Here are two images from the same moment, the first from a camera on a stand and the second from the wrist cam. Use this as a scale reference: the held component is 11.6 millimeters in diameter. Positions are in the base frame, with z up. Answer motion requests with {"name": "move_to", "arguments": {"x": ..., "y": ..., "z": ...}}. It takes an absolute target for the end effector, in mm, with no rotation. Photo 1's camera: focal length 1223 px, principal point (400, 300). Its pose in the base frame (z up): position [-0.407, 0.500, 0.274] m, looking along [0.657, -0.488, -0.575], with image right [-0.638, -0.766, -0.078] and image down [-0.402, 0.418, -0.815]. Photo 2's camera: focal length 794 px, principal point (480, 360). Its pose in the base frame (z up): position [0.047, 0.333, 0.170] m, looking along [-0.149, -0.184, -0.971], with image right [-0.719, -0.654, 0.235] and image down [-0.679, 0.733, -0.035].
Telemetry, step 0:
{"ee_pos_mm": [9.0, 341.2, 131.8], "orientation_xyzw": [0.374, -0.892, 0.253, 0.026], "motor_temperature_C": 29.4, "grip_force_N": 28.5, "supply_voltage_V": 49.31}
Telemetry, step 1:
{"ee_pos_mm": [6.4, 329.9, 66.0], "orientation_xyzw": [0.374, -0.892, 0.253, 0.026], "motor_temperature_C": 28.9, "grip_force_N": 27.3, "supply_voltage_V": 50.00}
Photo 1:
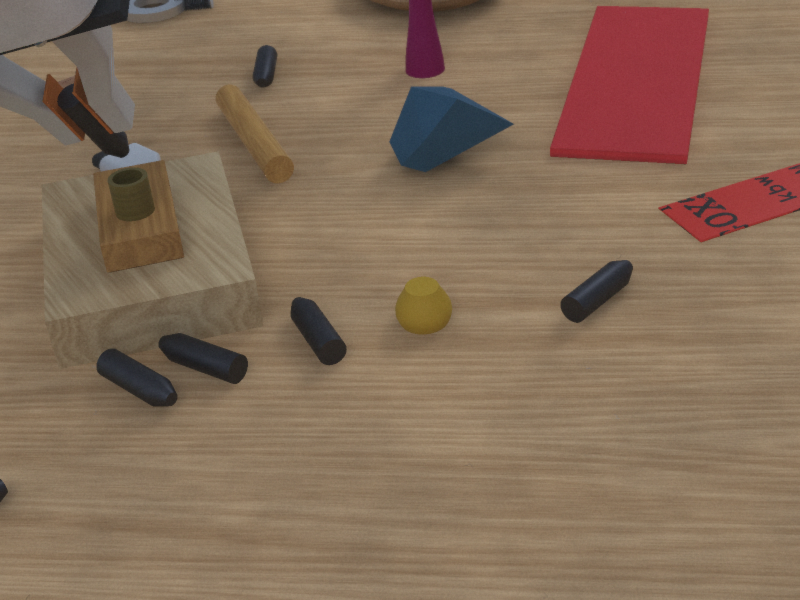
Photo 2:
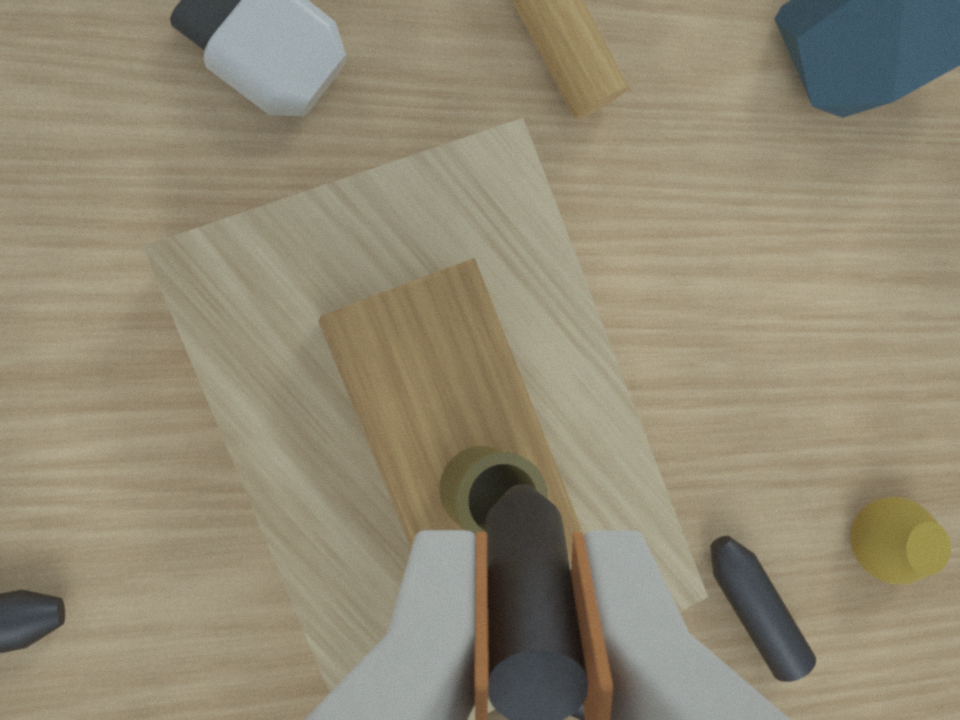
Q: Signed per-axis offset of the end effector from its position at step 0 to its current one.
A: [-2.6, -11.3, -65.8]
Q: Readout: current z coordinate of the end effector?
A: 66.0 mm
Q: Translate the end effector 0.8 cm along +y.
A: {"name": "move_to", "arguments": {"x": 6.4, "y": 337.9, "z": 66.0}}
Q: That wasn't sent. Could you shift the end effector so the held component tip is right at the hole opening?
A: {"name": "move_to", "arguments": {"x": 5.5, "y": 331.1, "z": 55.4}}
